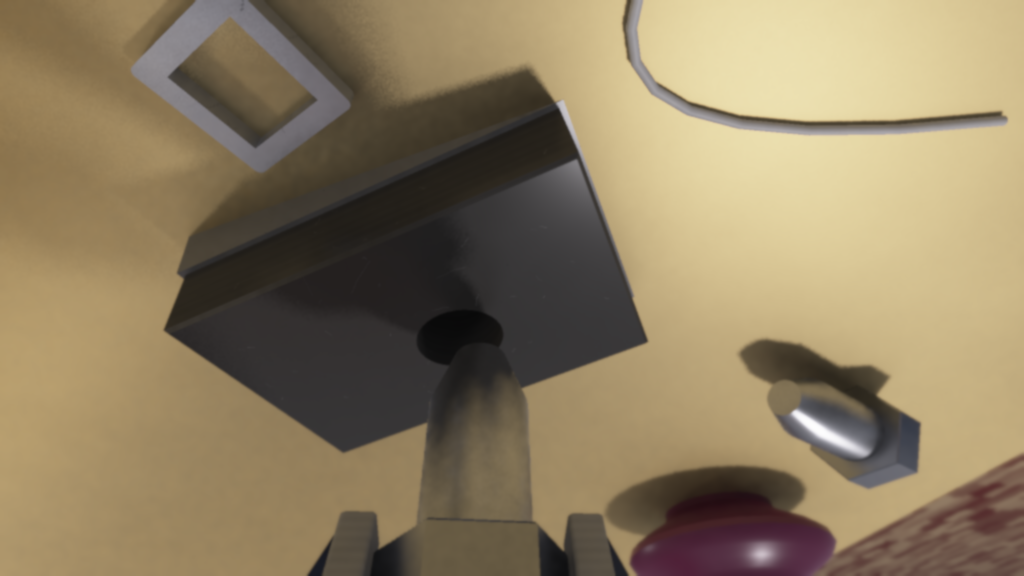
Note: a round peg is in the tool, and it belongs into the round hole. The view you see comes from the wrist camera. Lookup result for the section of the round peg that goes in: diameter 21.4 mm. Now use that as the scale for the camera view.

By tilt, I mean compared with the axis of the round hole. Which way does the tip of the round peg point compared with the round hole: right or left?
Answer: Right

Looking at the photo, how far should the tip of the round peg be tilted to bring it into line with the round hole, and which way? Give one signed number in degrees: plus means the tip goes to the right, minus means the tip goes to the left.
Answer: -8°

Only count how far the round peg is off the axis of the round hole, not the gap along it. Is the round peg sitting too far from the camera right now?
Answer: No

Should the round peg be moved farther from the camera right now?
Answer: Yes

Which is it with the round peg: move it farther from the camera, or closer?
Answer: Move it farther from the camera, 3 mm.

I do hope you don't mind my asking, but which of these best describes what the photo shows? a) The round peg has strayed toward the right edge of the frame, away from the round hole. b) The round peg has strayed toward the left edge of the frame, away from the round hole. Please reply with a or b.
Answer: a
